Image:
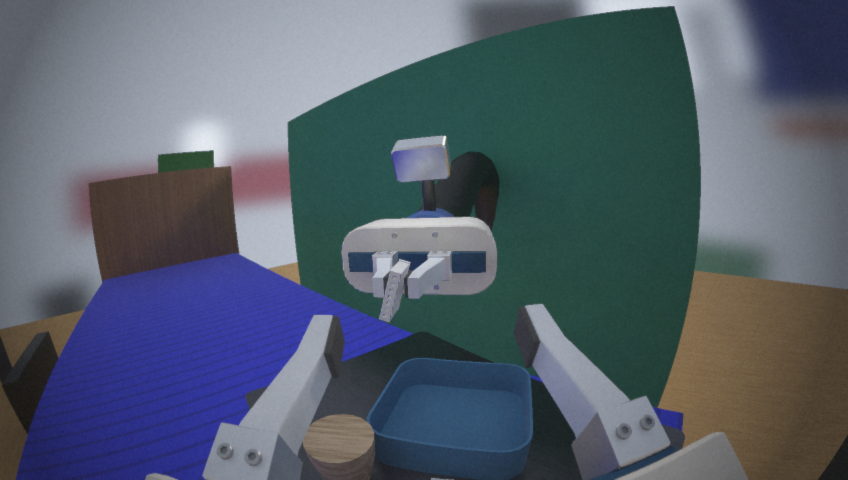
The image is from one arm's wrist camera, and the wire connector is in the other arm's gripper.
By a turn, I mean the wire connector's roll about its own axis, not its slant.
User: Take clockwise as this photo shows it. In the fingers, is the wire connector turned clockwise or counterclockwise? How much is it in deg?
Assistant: 17° clockwise
